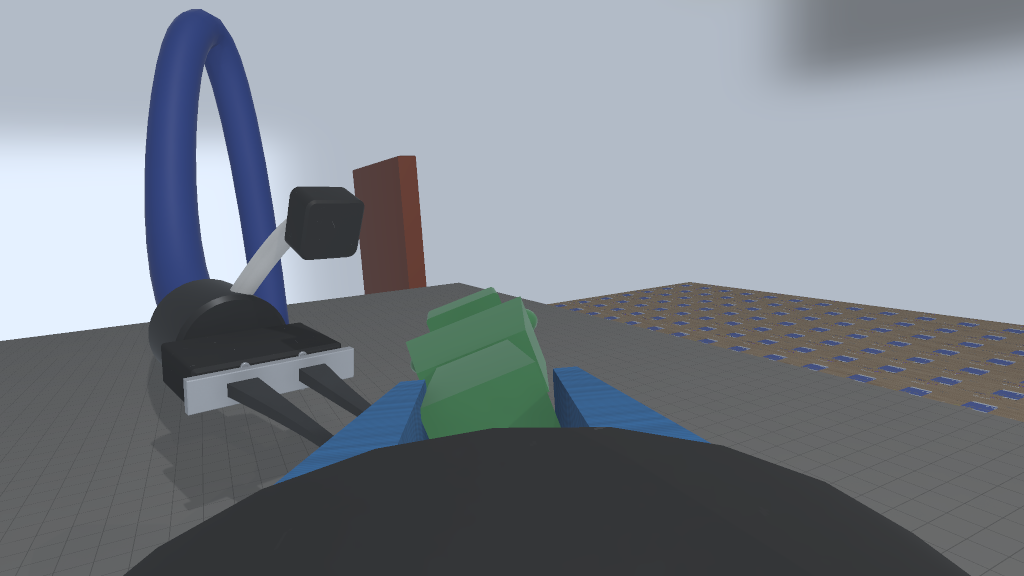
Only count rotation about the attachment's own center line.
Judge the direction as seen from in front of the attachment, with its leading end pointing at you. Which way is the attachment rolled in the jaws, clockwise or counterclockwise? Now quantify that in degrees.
17 deg clockwise

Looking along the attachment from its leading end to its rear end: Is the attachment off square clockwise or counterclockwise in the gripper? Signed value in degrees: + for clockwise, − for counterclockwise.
+17

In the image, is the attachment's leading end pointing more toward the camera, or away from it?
Away

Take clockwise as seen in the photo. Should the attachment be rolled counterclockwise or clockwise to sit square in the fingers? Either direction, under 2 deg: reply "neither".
Clockwise
